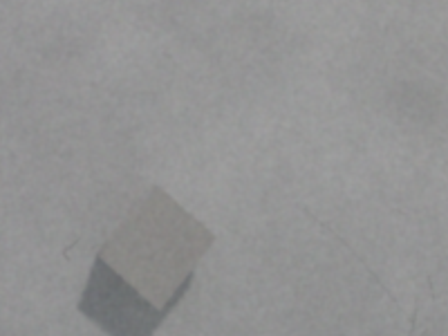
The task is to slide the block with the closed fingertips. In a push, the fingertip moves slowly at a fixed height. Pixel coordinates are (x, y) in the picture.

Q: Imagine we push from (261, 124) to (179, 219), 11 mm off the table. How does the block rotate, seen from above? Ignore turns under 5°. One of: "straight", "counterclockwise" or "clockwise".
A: straight
